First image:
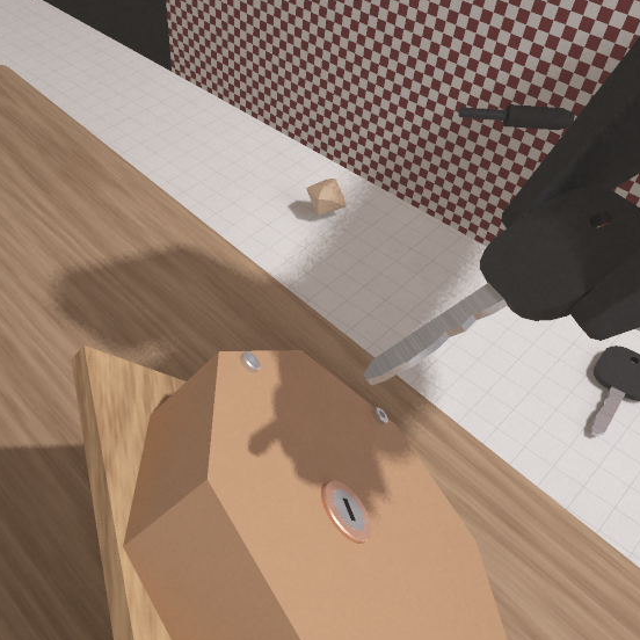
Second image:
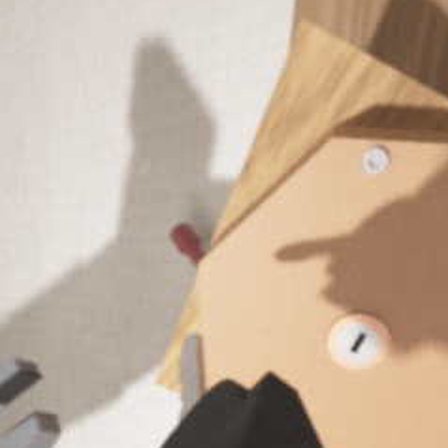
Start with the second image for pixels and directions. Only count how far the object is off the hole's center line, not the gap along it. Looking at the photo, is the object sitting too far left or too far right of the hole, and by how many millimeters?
Too far left, 40.9 mm
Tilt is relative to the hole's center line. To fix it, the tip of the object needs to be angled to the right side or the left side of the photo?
It needs to be angled to the right side.
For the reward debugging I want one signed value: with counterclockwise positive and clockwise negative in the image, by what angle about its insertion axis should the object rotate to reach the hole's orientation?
15°
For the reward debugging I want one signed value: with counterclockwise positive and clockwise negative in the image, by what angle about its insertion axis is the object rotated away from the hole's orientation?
-15°
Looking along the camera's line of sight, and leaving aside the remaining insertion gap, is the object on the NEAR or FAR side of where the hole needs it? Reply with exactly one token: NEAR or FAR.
NEAR
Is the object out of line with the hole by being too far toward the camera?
Yes
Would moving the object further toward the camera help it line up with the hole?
No
